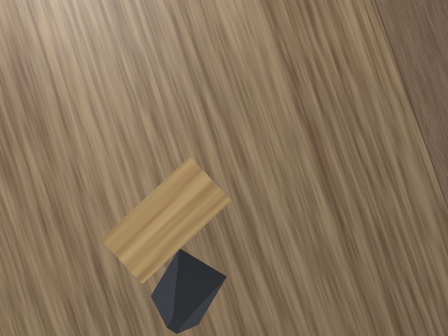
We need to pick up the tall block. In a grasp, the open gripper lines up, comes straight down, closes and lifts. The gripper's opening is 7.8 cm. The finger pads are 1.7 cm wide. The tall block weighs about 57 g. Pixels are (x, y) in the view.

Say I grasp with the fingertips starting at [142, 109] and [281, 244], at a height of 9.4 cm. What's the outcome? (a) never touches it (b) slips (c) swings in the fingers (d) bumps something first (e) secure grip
e
